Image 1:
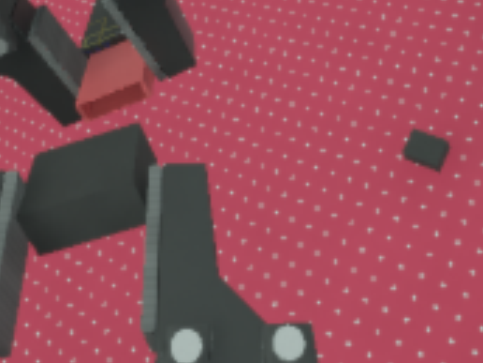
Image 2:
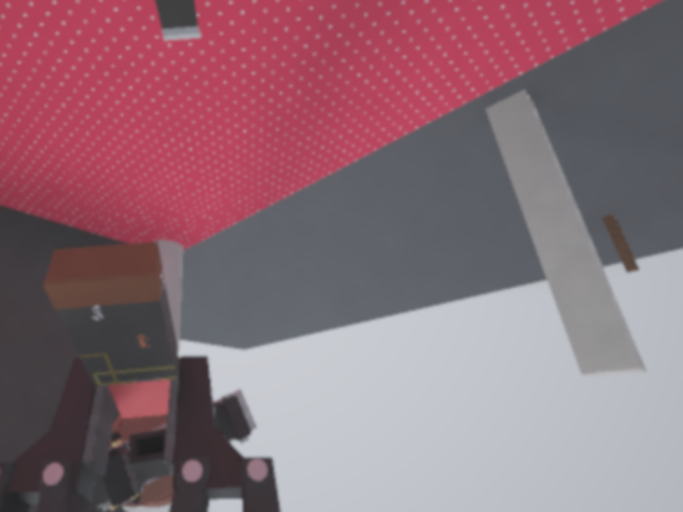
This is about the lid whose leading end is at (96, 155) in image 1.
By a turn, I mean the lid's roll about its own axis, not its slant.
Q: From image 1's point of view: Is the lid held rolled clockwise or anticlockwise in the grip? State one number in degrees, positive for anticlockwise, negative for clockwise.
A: 17
